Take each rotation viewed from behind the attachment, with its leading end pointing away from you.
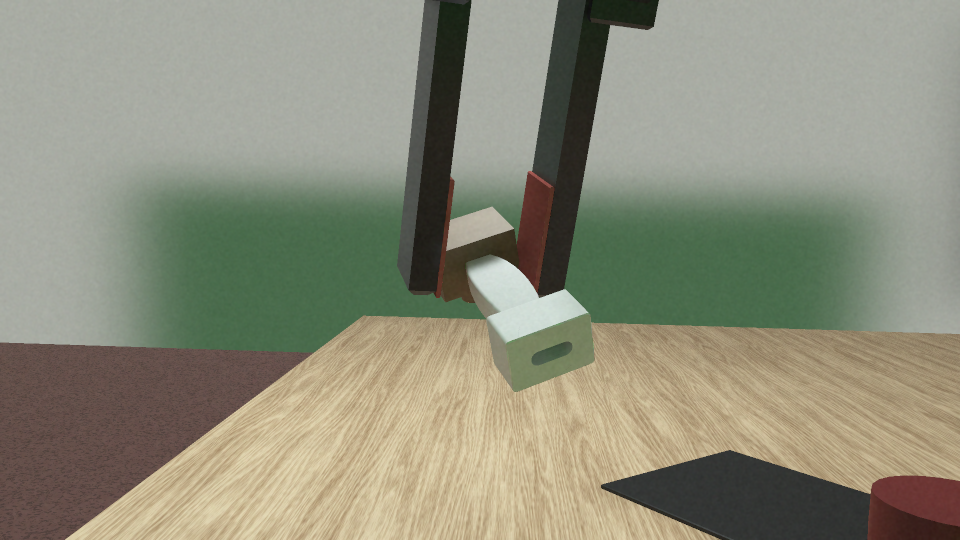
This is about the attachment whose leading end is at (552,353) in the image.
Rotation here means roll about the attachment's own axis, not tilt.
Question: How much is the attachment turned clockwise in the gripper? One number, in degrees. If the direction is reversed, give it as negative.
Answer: +19
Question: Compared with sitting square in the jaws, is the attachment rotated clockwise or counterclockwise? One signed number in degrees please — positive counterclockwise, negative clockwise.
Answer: -19
